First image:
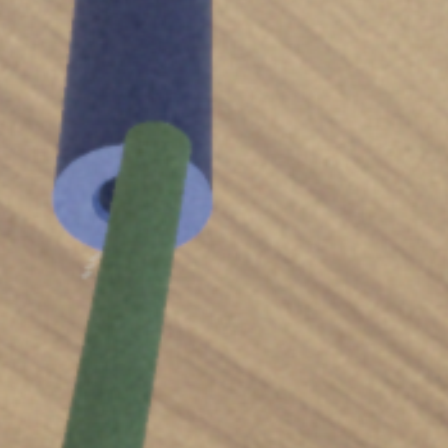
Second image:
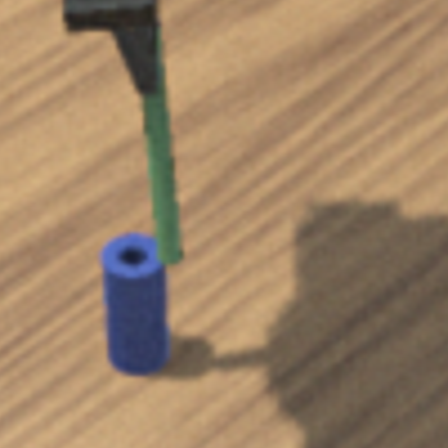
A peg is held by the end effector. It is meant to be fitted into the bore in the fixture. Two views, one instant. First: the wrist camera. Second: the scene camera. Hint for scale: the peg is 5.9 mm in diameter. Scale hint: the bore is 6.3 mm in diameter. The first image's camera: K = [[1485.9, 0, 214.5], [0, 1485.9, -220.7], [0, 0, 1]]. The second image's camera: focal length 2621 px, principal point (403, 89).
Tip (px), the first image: (158, 140)
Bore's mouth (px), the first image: (132, 202)
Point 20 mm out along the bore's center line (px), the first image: (122, 396)
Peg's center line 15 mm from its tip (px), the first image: (132, 285)
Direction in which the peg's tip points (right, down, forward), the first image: [0.11, -0.57, 0.81]
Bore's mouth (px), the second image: (133, 255)
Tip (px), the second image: (170, 259)
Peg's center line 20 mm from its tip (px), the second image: (163, 186)
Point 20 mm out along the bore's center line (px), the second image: (129, 188)
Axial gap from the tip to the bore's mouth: 0.5 mm
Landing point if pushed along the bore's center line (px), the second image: (170, 260)
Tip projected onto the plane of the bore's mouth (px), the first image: (158, 137)
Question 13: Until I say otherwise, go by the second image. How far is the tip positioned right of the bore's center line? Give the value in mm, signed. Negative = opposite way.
8.3
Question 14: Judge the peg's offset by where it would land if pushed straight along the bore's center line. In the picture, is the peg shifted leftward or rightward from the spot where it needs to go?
It's shifted rightward.
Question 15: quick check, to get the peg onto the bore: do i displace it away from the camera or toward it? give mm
away from the camera, 2.5 mm
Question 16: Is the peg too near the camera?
Yes
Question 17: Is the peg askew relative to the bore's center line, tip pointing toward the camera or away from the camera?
Toward
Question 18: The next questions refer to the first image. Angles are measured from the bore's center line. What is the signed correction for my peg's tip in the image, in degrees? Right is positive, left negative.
-6°
